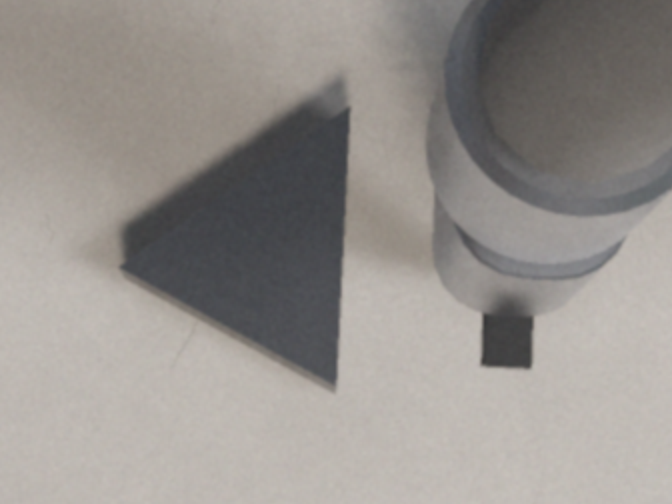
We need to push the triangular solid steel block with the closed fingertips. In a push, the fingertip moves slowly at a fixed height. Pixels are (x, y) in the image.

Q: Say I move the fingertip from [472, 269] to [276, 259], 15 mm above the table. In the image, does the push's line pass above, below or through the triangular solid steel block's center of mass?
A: Through it

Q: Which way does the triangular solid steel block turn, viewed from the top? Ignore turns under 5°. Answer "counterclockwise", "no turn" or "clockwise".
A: no turn
